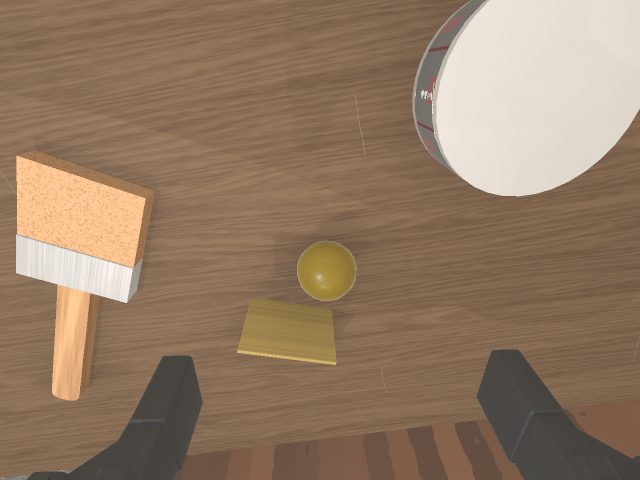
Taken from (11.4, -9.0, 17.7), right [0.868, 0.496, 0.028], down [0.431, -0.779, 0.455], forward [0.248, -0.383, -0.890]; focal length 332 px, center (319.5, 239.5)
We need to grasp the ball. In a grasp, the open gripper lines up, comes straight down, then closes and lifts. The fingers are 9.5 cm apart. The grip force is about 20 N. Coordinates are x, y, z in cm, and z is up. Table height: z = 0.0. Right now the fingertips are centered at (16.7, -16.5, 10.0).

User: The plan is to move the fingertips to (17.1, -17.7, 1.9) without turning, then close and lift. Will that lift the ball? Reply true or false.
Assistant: true
